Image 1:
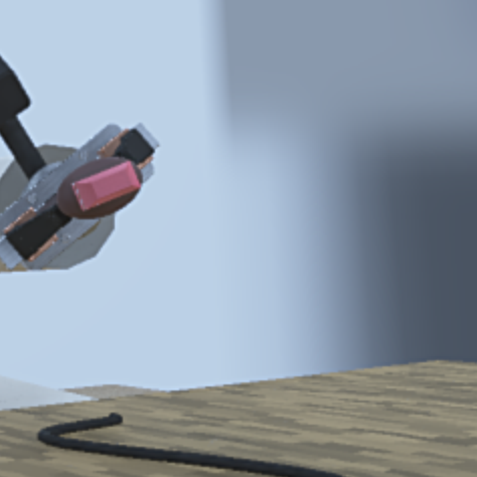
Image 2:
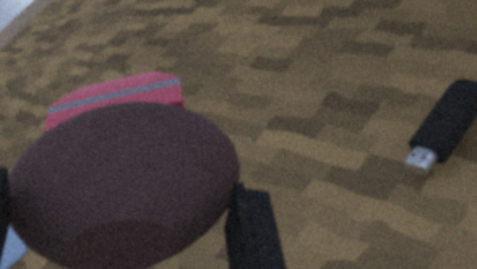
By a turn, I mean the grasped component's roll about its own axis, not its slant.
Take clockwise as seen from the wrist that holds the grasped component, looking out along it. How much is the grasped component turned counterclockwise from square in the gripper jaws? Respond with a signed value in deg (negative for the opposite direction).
18
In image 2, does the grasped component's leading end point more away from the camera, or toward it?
away
